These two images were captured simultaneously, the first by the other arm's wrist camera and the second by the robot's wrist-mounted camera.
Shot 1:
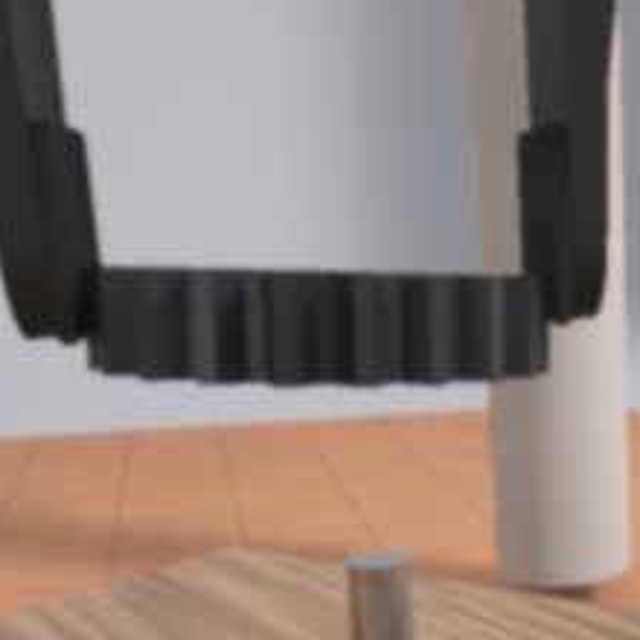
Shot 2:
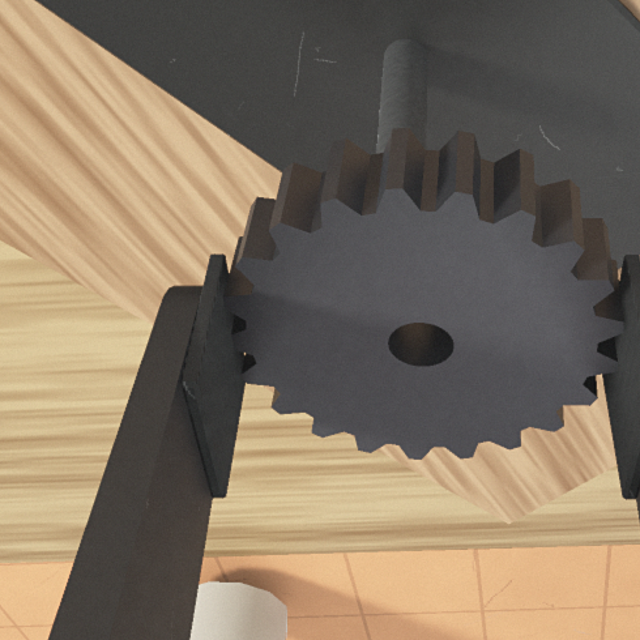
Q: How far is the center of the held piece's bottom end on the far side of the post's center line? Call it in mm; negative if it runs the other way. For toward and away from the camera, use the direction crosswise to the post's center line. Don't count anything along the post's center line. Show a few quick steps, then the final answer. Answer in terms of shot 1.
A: Shot 1: leading end at (330, 367), post at (378, 559)
Shot 2: leading end at (425, 284), post at (400, 171)
Let g be the gap along the axis, d the offset away from shot 1's camera, and s the offset to the right in shot 1
s ≈ -3.5 mm
In shot 1 it looks 19.3 mm out along the axis: 0.96 g + 0.26 d = 19.3
In shot 2 it looks 12.6 mm out along the axis: 0.6 g + 0.8 d + 0.02 s = 12.6
Solving: g = 19.8 mm, d = 1.0 mm
Final answer: 1.0
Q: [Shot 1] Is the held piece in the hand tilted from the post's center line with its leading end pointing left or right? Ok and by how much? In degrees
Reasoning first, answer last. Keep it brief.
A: Leading end at (330, 367)
10 mm back along its center line: (326, 264)
If it were straight, that would be at (322, 264)
The difference has a component of 4.1 px right
At about 10.66 px/mm, that's 4.1 / 10.66 = 0.4 mm
Its rear end leans asin(0.4 / 10) = 2° that way, so its leading end points left
Final answer: left, 2°
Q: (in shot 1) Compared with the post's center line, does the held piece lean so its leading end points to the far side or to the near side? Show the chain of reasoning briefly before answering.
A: If it were straight, the held piece would be seen about 84° from end-on
It's seen about 85° from end-on
Its rear end leans 85 - 84 = 1° to the far side, so its leading end points to the near side
Final answer: near side
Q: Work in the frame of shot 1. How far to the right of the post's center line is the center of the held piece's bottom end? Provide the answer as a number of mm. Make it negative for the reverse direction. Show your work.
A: Leading end at (330, 367), post at (378, 559)
Gap along the axis ≈ 19.7 mm
Pushed straight on, it lands at (343, 558)
Its miss has a component of 34.9 px left
Scale that way ≈ 10.02 px/mm
Offset = 34.9 / 10.02 = 3.5 mm
Final answer: -3.5
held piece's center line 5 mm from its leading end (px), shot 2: (423, 316)
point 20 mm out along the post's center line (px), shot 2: (395, 278)
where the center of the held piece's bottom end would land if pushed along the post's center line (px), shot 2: (427, 179)
